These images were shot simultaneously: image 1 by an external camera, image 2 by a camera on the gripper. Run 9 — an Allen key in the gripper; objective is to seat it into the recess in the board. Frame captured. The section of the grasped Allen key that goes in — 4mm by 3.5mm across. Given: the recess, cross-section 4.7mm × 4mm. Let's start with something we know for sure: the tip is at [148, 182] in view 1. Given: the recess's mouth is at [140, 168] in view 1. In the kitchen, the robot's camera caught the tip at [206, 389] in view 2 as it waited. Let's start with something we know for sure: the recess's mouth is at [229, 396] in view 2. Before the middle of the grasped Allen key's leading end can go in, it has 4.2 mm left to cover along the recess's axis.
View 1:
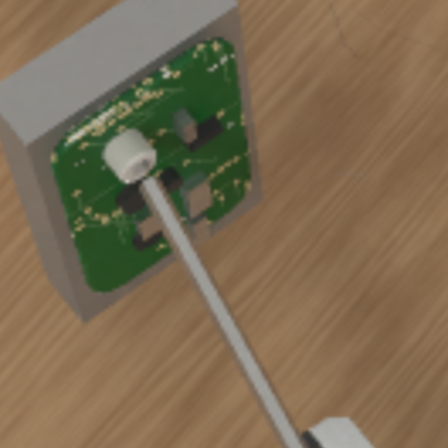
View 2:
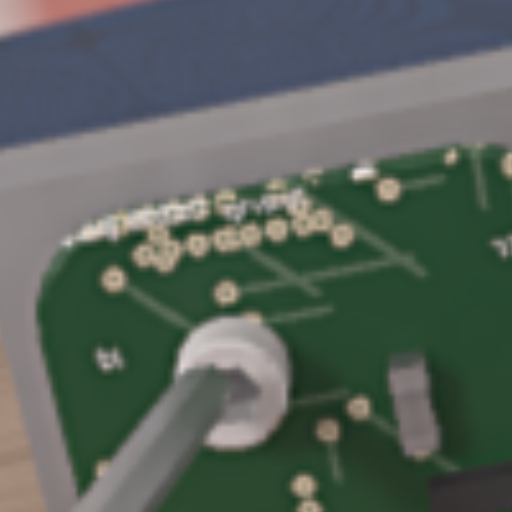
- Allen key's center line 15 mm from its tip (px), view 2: [151, 462]
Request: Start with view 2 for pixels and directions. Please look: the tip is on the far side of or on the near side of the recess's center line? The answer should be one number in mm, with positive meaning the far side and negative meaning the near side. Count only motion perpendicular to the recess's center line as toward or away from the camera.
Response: -1.6
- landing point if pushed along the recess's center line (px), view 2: [210, 370]
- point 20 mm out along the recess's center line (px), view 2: [212, 495]
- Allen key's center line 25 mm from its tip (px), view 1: [210, 294]
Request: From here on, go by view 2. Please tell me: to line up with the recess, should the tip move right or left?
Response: right
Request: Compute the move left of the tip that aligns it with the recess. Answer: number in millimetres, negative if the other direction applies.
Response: -1.6
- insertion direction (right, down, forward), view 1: [-0.60, -0.73, 0.32]
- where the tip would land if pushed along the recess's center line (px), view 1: [134, 165]
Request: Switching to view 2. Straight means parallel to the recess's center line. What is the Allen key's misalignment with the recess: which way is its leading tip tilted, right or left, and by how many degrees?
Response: Right, 9.8 degrees
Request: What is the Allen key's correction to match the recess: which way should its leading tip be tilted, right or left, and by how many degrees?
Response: Left, 9.8 degrees
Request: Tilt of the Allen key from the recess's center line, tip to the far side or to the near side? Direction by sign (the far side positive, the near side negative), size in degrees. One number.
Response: -2.3
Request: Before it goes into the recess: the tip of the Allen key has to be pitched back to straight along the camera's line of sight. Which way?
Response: Away from the lens
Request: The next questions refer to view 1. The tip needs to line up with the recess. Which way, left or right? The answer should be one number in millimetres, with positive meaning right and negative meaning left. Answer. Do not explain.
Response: +0.5
